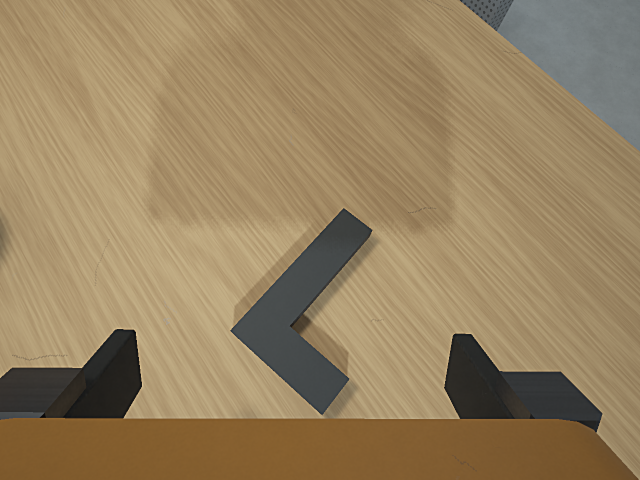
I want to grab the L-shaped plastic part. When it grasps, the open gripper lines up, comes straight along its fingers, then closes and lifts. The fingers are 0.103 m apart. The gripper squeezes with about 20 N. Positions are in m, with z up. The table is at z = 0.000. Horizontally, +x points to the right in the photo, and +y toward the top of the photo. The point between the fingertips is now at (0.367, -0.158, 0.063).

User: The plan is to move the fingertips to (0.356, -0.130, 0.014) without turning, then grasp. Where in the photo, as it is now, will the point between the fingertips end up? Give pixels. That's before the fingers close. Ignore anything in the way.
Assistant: (274, 306)

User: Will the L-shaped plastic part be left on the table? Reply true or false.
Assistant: true
